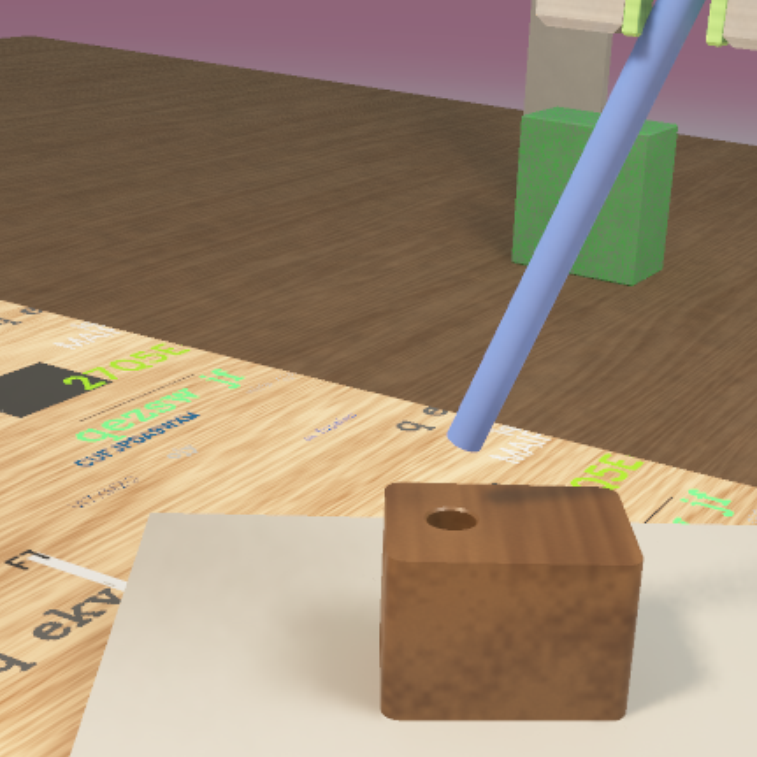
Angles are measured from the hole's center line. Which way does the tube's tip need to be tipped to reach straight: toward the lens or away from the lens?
Toward the lens, by 7°.
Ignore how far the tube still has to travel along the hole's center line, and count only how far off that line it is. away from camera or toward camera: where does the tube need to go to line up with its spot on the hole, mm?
toward camera, 4.4 mm
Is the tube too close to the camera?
No.
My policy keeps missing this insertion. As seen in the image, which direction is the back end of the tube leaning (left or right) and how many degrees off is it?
Right, 20 degrees
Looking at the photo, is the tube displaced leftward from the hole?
No
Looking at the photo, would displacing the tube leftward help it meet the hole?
Yes
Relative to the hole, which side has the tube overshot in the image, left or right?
Right
